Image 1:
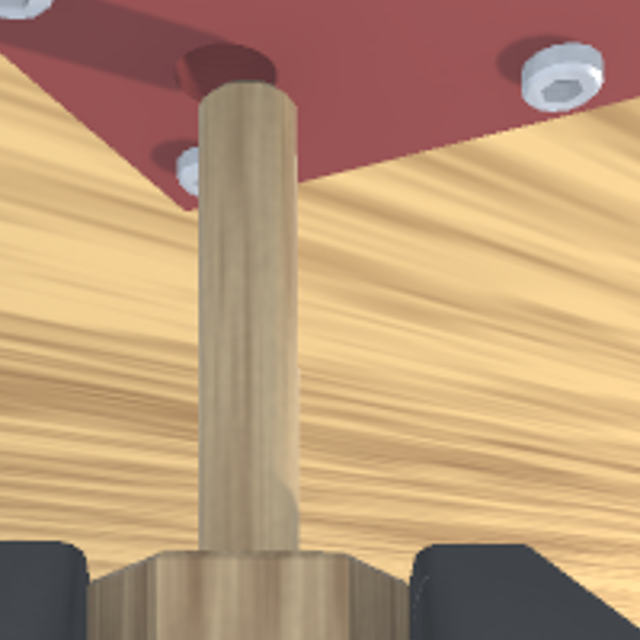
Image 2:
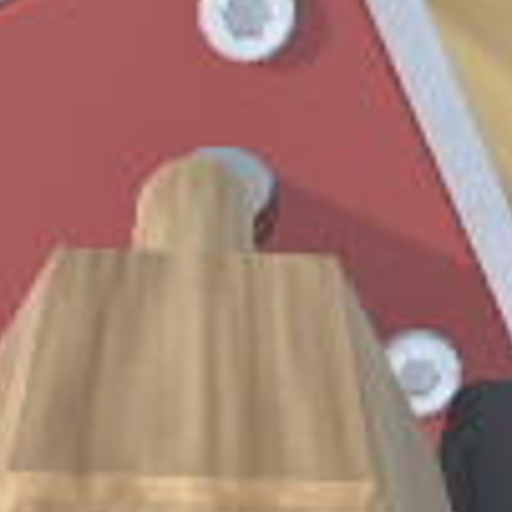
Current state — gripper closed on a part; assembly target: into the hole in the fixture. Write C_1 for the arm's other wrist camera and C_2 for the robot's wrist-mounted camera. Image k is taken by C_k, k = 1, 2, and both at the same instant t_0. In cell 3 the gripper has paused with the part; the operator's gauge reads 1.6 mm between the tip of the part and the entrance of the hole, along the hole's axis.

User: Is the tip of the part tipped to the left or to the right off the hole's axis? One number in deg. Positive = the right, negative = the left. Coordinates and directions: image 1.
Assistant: 0
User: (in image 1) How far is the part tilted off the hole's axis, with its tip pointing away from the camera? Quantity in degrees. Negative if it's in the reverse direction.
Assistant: 3
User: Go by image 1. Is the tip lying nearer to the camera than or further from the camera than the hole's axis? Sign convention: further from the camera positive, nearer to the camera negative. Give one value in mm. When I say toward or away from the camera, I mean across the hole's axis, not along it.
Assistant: 0.2
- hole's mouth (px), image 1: (225, 76)
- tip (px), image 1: (247, 105)
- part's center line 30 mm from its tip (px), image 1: (249, 597)
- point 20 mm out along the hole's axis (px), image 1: (223, 405)
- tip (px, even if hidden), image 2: (194, 210)
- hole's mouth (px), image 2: (219, 205)
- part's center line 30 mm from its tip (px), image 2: (188, 473)
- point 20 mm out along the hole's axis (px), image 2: (226, 336)
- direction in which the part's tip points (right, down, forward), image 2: [0.01, -0.53, 0.85]
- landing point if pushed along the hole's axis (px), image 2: (194, 201)
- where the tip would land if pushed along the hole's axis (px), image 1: (247, 78)
